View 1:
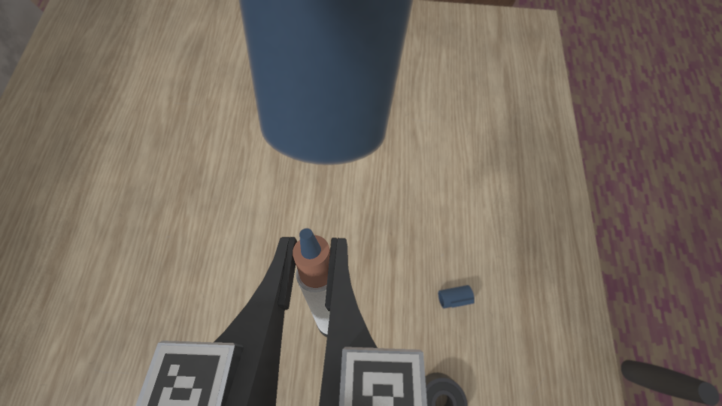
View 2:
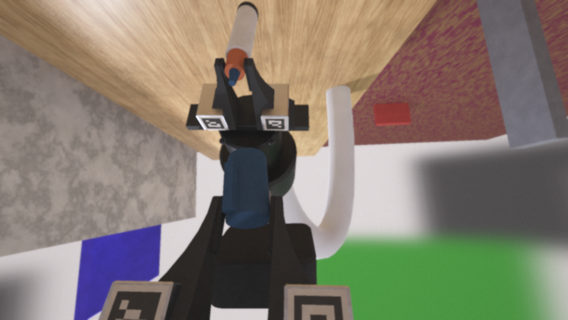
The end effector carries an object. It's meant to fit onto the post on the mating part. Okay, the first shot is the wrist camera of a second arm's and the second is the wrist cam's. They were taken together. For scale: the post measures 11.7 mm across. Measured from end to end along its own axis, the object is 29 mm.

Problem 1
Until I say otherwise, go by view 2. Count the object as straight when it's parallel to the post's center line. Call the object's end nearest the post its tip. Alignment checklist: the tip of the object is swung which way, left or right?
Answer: left
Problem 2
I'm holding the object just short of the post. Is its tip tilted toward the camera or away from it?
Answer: Away from the camera.
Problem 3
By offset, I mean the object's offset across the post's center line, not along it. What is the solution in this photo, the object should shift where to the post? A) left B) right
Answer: A
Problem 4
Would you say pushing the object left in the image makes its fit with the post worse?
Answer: No
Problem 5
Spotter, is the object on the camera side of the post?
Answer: No
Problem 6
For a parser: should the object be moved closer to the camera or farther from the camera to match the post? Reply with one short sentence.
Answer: It should be moved closer to the camera.
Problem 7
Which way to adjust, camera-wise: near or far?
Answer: Near.
